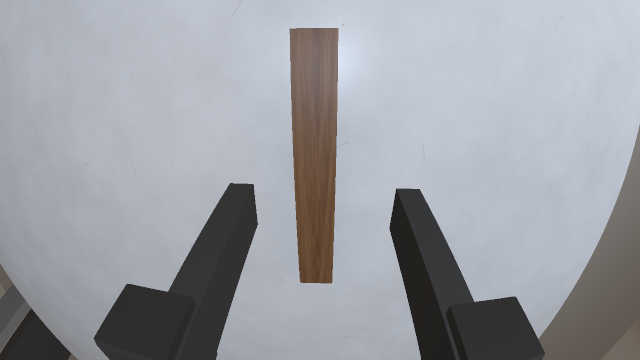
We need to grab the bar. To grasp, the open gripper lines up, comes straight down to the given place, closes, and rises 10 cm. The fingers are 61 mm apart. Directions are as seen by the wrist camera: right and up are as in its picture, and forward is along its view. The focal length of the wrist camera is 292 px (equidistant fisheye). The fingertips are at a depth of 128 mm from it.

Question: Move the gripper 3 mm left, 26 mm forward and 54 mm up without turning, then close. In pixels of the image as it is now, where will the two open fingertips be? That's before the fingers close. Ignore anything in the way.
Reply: (262, 102) and (374, 105)

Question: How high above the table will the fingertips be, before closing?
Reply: 7 mm

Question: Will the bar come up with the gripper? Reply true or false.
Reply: true
